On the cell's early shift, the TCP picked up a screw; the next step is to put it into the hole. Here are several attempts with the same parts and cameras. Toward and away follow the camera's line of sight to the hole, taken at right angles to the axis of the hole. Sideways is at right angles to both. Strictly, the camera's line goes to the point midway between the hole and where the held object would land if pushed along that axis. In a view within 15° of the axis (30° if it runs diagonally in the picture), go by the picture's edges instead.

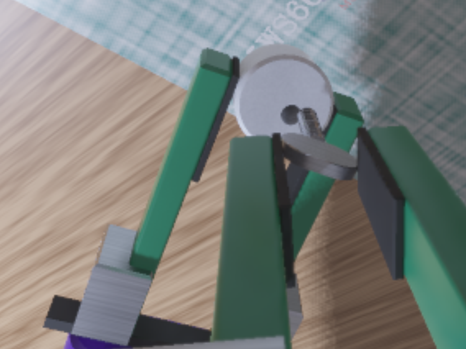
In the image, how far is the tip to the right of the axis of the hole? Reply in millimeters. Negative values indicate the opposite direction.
3.9

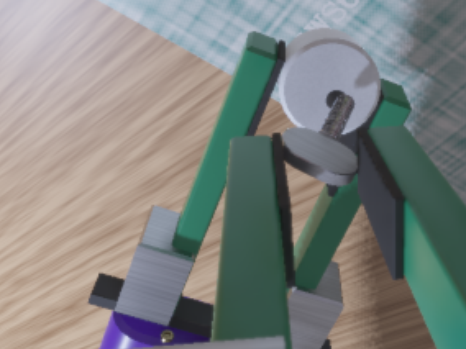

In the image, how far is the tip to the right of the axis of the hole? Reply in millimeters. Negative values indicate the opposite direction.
2.0

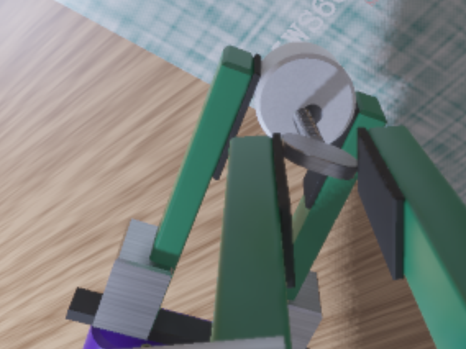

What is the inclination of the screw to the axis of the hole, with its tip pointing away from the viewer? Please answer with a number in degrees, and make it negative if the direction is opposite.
0

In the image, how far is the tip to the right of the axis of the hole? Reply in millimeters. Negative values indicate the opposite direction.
-3.2

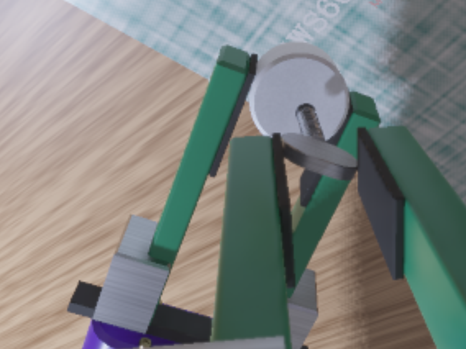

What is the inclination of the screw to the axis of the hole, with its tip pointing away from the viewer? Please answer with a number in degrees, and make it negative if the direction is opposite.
0

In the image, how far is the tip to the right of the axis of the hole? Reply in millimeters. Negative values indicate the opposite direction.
0.1

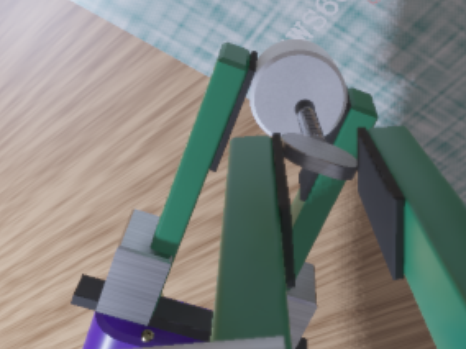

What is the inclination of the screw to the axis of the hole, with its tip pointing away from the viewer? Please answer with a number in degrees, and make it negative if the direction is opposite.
0

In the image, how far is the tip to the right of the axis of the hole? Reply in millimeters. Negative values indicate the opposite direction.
0.0
